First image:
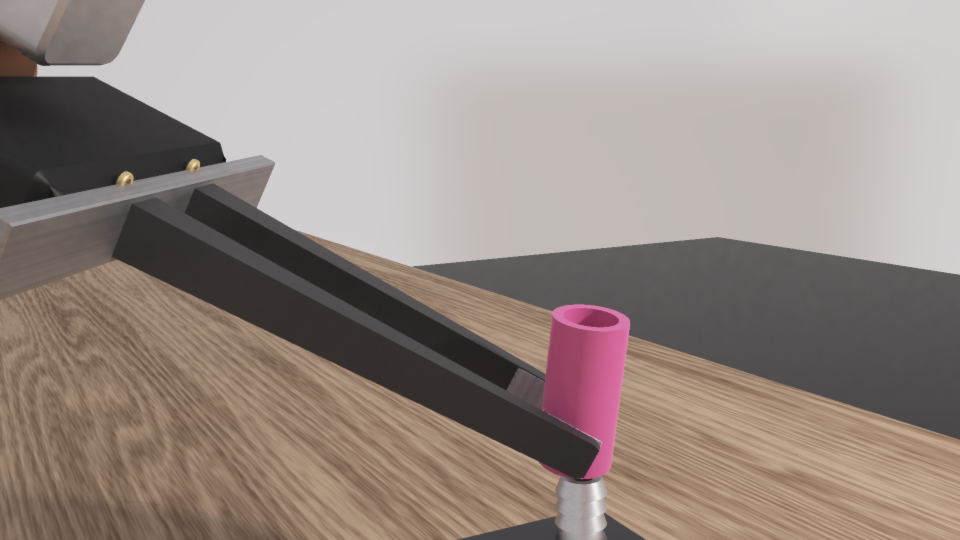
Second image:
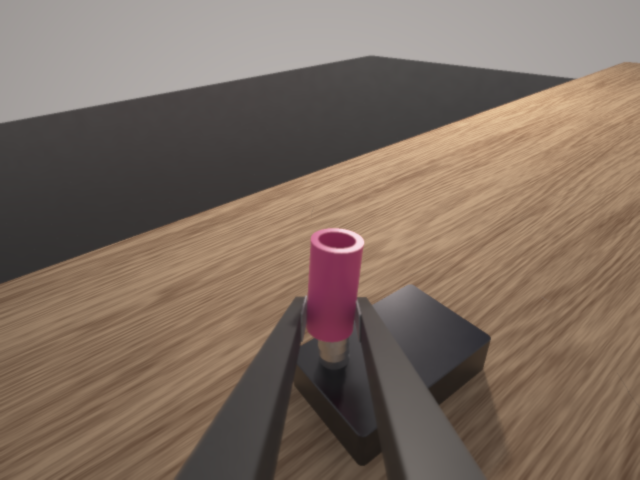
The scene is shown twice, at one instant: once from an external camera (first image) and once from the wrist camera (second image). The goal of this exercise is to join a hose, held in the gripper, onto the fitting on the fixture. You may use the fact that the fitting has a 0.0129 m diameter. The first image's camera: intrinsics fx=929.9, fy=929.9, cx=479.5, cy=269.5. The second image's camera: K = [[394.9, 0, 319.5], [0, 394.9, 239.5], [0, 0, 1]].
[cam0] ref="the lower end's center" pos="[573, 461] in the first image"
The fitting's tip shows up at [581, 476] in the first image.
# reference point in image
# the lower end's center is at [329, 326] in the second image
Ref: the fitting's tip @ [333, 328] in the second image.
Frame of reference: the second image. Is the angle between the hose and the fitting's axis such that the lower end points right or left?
left

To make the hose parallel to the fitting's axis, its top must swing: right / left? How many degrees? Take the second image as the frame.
left, 6°

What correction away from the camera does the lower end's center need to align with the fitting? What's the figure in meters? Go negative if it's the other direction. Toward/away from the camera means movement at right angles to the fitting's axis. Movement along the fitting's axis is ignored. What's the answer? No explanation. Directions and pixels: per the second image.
0.0020

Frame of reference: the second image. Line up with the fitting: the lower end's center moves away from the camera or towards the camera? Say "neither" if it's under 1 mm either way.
away

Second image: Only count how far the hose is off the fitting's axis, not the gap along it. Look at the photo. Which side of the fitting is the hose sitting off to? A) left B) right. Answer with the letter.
A

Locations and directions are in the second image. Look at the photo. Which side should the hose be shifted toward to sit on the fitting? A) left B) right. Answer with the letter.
B

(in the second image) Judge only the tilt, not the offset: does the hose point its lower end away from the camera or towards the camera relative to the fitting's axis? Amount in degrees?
towards, 6°

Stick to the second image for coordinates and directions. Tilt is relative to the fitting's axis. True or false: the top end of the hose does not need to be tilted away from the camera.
True
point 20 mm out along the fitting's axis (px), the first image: [582, 398]
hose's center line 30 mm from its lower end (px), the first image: [587, 348]
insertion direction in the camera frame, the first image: [0.00, 0.99, 0.17]
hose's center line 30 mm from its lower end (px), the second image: [335, 259]
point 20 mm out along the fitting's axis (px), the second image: [331, 289]
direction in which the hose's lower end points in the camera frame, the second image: [-0.06, 0.89, 0.45]
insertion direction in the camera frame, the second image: [0.05, 0.84, 0.54]
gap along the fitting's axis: 0.0033 m
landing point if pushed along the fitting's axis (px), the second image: [329, 332]
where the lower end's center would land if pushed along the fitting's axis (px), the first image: [573, 473]

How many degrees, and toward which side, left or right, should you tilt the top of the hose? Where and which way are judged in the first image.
6 degrees, left

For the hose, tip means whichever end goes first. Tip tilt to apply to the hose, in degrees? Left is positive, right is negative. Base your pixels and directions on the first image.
-6°

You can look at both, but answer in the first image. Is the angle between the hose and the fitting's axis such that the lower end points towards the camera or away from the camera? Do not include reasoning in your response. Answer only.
away

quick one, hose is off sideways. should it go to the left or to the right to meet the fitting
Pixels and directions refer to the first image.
to the right
